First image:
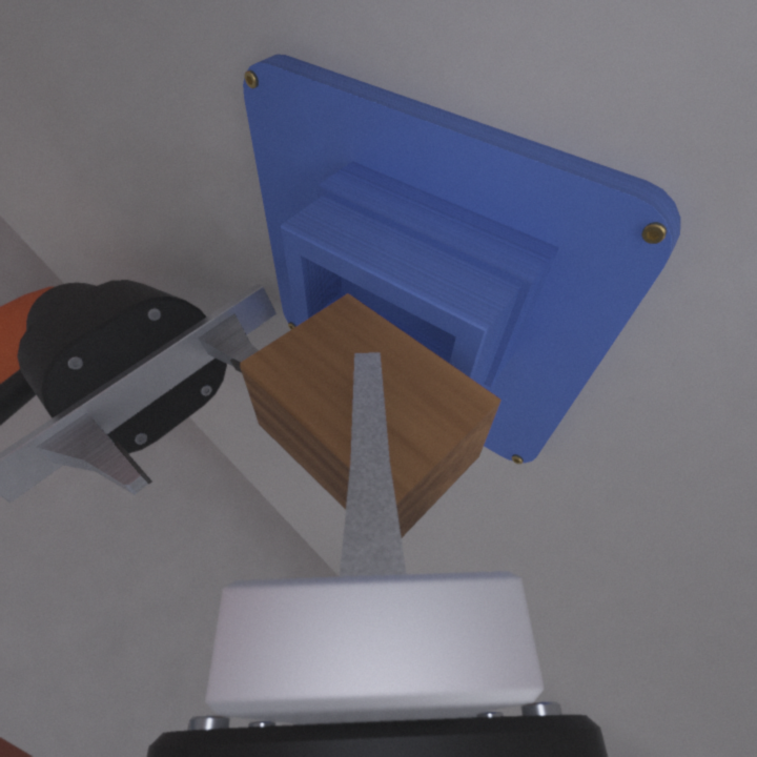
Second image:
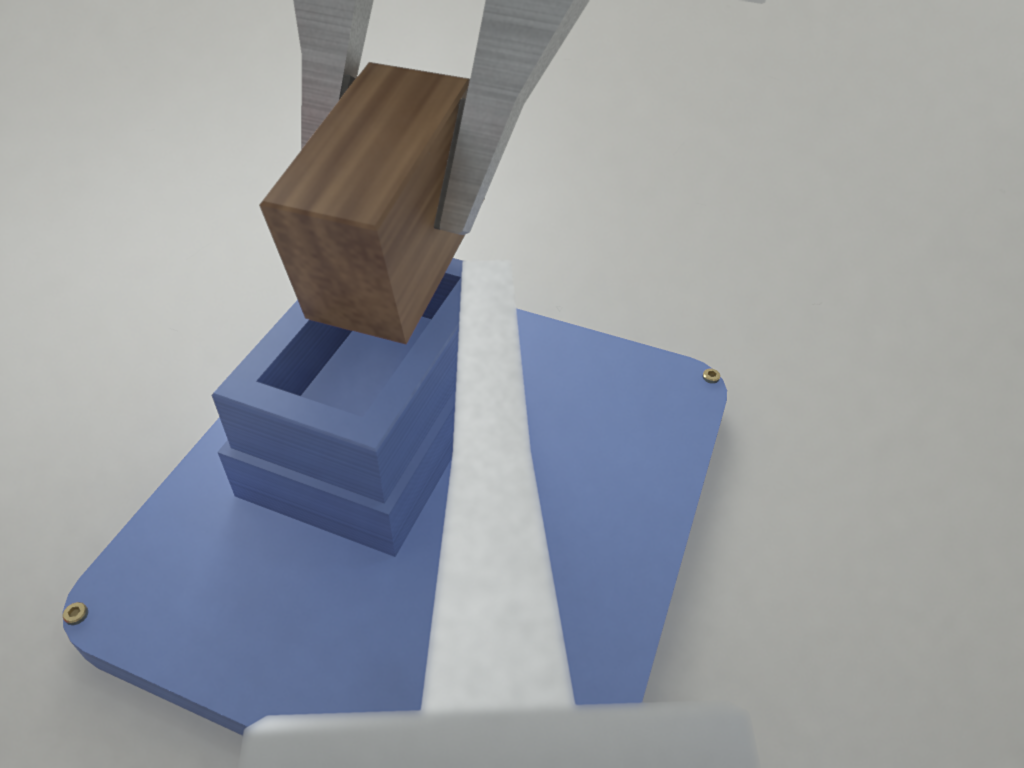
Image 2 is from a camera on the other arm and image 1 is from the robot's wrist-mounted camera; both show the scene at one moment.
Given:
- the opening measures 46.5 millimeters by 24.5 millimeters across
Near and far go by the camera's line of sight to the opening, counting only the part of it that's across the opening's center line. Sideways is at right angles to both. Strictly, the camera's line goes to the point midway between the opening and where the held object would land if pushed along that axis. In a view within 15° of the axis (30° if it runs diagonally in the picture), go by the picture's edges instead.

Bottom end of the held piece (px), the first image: (415, 373)
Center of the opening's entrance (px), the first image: (372, 327)
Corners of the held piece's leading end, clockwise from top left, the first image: (351, 295), (499, 398), (479, 452), (353, 355)
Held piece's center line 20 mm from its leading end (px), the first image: (356, 421)
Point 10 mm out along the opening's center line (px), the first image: (349, 350)
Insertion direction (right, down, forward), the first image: [0.58, -0.64, 0.50]
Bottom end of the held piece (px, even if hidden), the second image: (400, 257)
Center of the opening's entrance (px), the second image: (365, 325)
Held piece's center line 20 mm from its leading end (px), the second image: (384, 188)
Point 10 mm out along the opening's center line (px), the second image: (360, 290)
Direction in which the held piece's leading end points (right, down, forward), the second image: [0.05, 0.58, 0.81]
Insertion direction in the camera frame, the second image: [-0.02, 0.69, 0.72]
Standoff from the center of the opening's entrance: 6.0 mm
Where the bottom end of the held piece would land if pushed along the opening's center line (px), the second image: (402, 278)
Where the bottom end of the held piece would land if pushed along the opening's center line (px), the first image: (427, 358)
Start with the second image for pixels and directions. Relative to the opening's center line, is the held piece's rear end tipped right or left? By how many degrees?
6° left
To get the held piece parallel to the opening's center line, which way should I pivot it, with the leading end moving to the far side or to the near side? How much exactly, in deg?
7° to the near side
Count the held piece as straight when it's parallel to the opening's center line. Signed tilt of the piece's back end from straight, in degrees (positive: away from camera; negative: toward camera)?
-7°
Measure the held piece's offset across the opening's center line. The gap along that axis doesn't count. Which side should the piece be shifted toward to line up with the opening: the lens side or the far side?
the lens side
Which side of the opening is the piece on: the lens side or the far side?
the far side
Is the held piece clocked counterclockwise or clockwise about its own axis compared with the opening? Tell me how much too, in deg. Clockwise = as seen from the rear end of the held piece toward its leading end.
2° counterclockwise
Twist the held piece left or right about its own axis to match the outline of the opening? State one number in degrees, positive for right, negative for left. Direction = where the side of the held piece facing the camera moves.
-2
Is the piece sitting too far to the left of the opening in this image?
No
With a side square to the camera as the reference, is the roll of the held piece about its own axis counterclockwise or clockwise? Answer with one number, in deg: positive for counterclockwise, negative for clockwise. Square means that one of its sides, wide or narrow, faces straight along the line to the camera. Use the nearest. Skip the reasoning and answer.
-34
